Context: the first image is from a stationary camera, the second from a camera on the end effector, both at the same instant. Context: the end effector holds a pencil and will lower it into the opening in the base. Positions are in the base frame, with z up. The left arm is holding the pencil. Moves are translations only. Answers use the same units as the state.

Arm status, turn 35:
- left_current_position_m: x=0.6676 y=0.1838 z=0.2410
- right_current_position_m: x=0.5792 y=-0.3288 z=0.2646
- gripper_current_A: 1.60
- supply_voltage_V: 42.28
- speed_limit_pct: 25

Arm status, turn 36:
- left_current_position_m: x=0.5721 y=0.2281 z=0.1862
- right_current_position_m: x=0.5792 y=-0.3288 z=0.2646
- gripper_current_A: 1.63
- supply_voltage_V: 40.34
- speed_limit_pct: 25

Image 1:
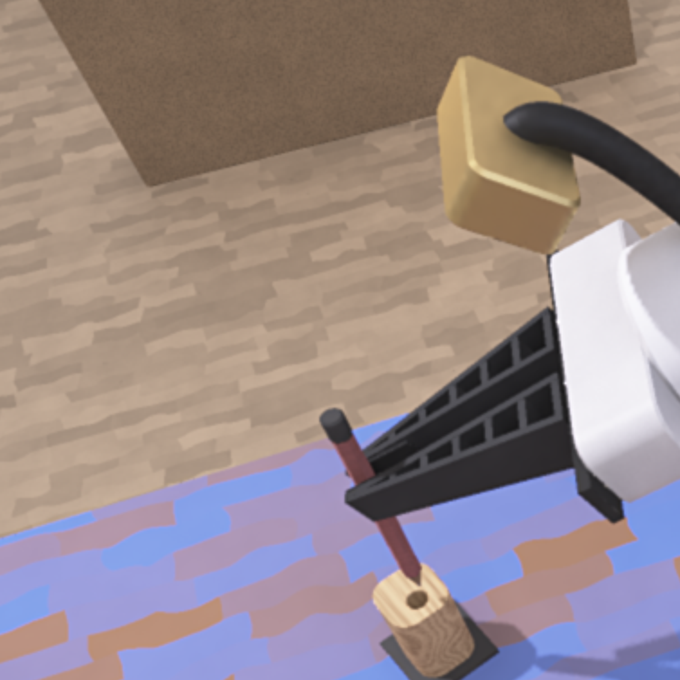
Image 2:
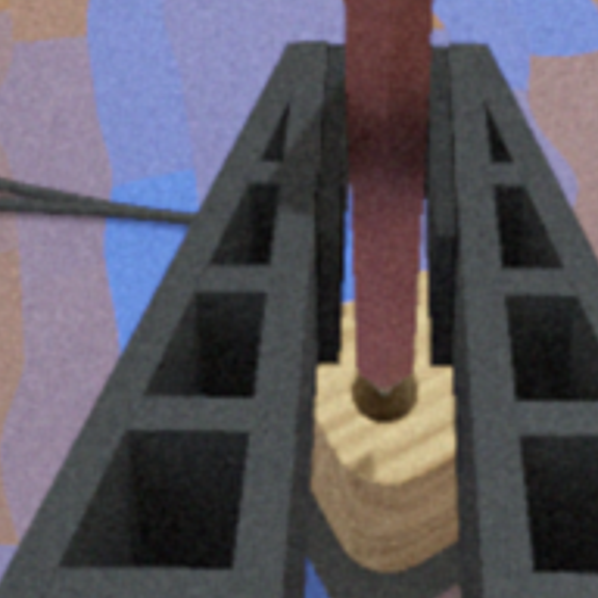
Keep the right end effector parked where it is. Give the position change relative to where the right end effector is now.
x=0.0000 y=0.0000 z=0.0000
